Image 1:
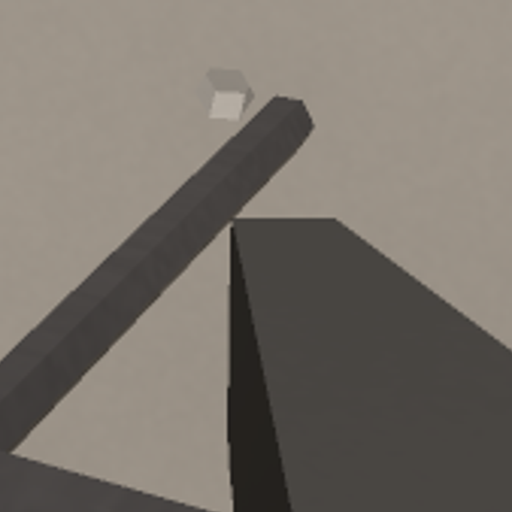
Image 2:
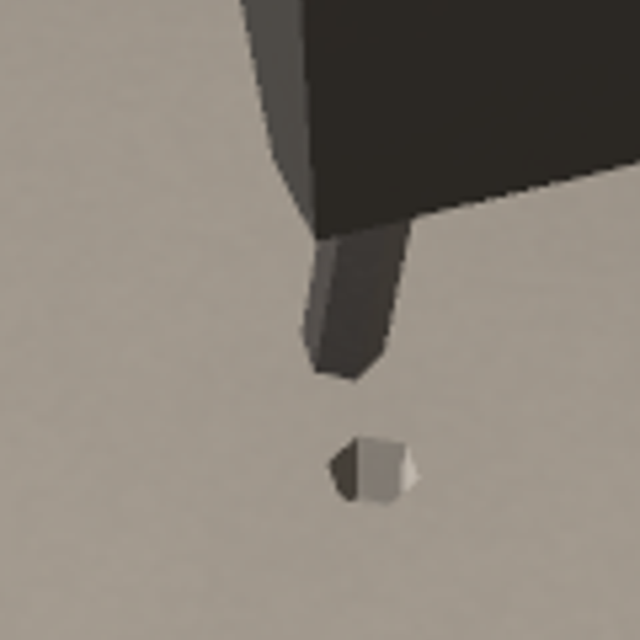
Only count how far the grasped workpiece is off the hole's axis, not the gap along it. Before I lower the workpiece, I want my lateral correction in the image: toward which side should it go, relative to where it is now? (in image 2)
The right.
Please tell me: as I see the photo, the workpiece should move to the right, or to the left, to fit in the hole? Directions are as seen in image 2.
To the right
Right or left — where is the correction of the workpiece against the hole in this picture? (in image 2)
Right
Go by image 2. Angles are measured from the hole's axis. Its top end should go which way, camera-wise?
Away from the camera.
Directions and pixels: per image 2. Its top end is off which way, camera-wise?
Toward the camera.
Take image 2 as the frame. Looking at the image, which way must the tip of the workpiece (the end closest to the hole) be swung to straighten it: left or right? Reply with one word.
right
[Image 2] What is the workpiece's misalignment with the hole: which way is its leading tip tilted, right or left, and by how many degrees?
Left, 4 degrees
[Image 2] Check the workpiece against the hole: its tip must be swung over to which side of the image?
Right
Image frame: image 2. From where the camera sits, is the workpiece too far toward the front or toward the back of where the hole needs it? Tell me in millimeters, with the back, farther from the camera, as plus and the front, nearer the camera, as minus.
+3.6 mm
